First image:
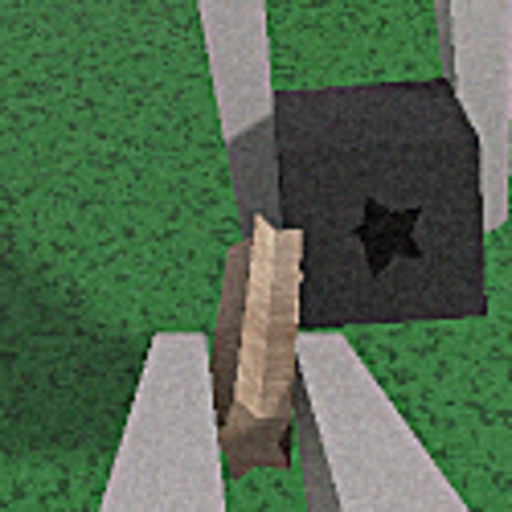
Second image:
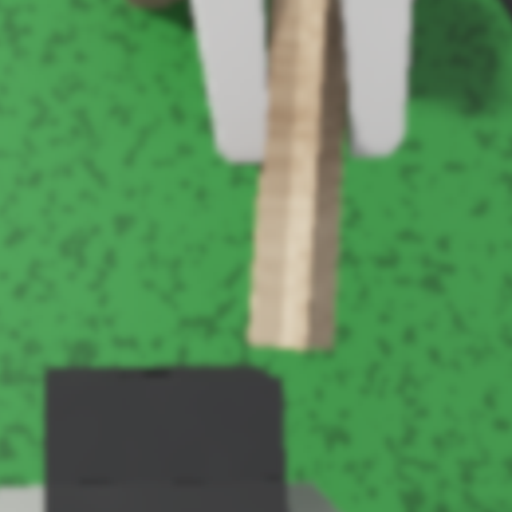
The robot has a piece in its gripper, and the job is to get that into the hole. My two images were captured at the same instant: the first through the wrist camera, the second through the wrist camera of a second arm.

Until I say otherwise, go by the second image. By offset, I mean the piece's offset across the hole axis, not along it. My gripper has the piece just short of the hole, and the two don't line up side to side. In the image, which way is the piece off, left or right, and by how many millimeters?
Right, 15 mm
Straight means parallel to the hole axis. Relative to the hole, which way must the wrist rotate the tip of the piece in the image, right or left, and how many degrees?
Right, 5 degrees
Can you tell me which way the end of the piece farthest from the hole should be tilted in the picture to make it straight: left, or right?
Left
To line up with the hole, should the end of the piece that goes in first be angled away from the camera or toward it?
away
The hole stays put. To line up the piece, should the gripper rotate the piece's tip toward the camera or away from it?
Rotate the tip 2° away from the camera.
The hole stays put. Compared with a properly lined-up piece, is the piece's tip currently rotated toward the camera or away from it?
The tip is rotated 2° toward the camera.
